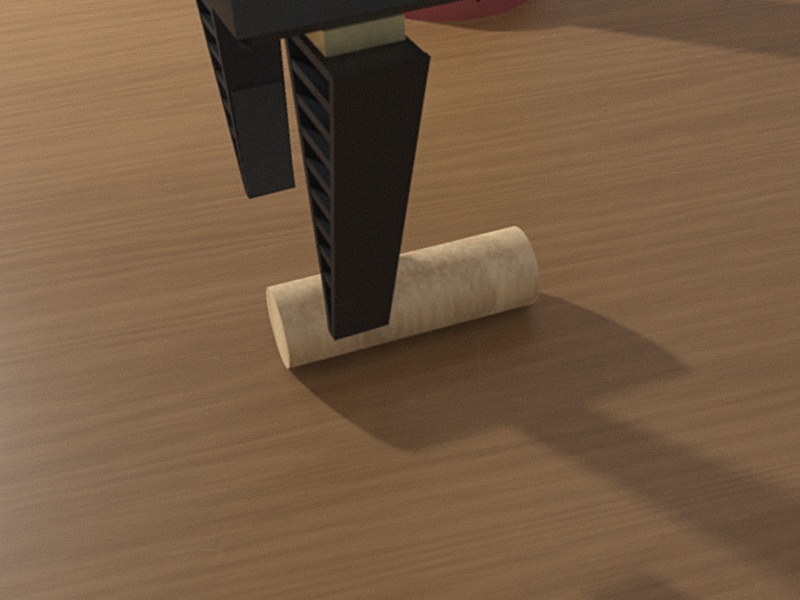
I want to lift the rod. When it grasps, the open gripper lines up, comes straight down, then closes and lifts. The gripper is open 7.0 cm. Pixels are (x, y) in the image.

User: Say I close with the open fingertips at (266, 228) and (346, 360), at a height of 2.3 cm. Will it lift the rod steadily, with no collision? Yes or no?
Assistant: No
